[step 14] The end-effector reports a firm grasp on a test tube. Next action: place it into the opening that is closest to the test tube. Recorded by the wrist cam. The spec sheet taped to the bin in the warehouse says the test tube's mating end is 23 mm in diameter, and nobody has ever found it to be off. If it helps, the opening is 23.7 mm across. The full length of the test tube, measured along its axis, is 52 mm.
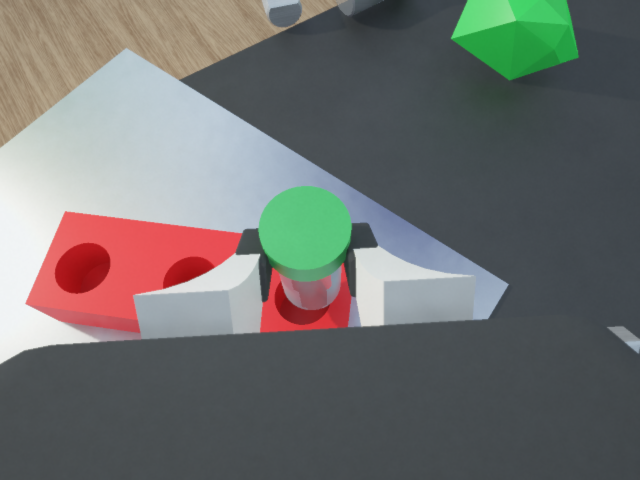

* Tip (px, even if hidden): (312, 282)
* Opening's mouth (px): (302, 297)
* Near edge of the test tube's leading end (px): (315, 307)
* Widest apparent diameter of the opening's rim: 57 px
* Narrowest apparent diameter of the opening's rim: 54 px
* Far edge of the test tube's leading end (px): (309, 259)
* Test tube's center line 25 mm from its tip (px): (309, 259)
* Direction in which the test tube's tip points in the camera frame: [0.02, 0.41, 0.91]
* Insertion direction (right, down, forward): [0.01, 0.43, 0.90]
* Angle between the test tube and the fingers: 44°
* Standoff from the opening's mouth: 10 mm
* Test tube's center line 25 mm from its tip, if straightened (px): (309, 258)
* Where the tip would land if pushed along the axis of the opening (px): (312, 290)

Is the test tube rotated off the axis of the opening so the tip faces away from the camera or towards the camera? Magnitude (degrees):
1° away

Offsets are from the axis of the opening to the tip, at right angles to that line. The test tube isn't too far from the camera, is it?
Yes, it is.

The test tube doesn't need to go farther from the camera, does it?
No, it doesn't.

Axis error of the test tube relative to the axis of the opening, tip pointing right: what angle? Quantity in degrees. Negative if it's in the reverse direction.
1

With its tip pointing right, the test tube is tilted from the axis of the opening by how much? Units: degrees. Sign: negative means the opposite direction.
1
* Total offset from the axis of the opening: 5 mm
